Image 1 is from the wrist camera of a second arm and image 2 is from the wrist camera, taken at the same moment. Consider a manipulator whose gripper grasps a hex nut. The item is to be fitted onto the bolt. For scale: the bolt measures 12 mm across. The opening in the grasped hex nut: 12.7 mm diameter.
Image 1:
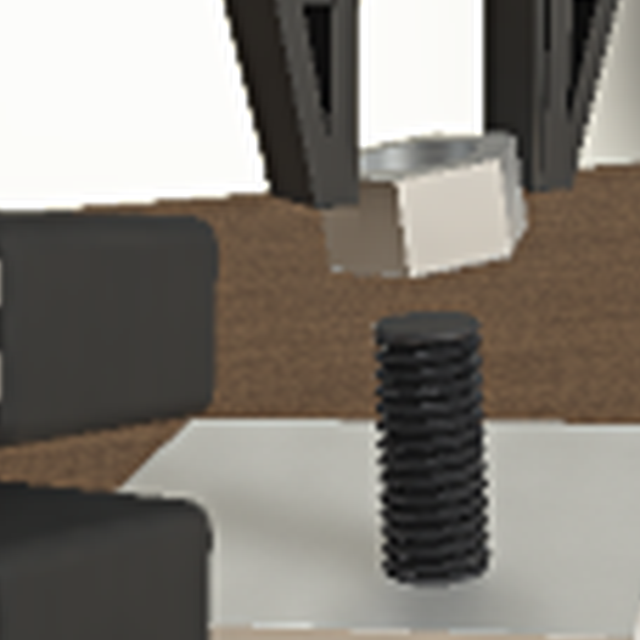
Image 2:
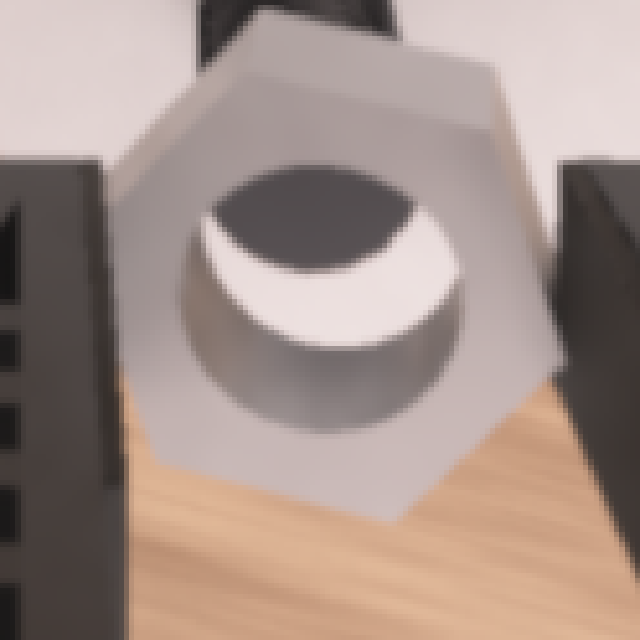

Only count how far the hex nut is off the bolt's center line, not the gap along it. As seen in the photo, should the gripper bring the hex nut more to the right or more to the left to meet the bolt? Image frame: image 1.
It should bring it more to the left.
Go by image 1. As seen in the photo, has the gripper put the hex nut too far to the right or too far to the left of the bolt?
It has put it too far to the right.
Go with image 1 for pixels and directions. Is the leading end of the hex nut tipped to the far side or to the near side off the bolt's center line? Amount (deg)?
3.2 degrees to the far side
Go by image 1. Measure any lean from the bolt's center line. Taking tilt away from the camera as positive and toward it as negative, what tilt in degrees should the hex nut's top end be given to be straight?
+3.2°
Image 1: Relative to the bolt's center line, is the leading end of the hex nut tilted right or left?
right
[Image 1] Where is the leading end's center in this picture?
[430, 249]
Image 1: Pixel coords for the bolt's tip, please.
[426, 322]
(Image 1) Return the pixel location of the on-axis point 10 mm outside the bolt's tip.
[422, 229]
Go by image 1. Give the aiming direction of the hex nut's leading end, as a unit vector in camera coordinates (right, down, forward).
[0.13, 0.96, 0.23]
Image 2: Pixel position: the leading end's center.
[334, 221]
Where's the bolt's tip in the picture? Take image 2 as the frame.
[312, 168]
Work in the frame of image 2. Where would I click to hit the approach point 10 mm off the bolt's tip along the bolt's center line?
[320, 238]
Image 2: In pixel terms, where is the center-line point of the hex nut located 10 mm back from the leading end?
[320, 298]
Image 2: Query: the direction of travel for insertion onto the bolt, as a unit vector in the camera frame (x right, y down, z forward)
[0.06, -0.21, 0.98]
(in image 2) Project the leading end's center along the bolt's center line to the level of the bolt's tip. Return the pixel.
[327, 168]
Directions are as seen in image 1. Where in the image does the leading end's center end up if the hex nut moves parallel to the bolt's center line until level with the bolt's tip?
[432, 321]
